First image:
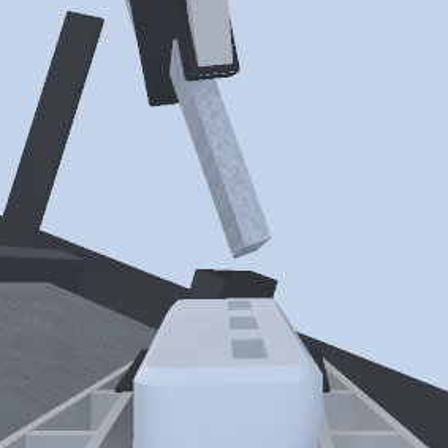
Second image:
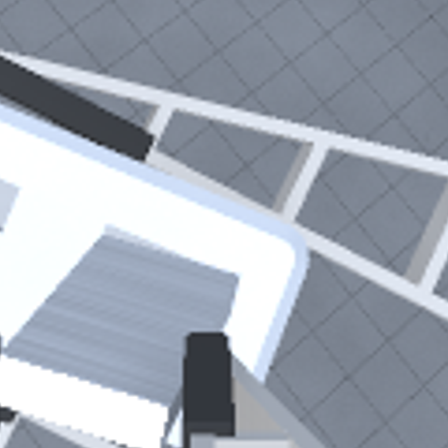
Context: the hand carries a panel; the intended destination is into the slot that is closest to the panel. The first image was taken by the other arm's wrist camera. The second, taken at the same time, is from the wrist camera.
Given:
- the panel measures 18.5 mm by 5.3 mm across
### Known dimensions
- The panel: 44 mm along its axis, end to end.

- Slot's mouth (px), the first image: (248, 348)
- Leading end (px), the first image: (251, 249)
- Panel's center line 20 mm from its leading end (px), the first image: (219, 157)
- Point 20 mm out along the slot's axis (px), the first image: (248, 246)
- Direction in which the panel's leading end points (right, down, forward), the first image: [0.34, 0.92, -0.19]
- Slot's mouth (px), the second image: (162, 273)
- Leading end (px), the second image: (166, 273)
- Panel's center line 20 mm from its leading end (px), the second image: (131, 326)
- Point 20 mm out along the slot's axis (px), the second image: (170, 281)
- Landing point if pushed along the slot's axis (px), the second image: (158, 266)
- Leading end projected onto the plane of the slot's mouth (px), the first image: (251, 347)
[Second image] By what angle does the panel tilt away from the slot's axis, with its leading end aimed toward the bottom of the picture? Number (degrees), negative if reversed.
-14
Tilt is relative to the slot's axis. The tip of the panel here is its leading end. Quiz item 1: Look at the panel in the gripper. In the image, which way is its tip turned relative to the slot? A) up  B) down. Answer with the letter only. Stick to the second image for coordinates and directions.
A
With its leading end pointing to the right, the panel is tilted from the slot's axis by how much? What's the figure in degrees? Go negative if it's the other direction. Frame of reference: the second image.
15
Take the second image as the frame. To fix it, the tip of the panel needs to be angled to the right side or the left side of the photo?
It needs to be angled to the left side.
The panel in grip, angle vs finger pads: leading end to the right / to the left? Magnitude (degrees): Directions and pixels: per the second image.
11° right
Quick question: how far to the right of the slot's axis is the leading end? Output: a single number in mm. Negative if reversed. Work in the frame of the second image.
-0.5
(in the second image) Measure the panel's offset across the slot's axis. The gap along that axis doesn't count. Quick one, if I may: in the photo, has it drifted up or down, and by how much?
Up, 1.0 mm
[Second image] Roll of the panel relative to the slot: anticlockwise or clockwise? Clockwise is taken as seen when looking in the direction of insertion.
Anticlockwise
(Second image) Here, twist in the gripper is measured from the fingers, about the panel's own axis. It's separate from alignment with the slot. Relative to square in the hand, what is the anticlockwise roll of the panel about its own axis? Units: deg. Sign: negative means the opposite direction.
-13
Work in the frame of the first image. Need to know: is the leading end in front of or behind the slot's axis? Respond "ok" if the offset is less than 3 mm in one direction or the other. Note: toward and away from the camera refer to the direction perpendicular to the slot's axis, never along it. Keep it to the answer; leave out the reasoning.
ok
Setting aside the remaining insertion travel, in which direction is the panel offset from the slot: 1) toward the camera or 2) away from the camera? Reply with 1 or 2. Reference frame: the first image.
2
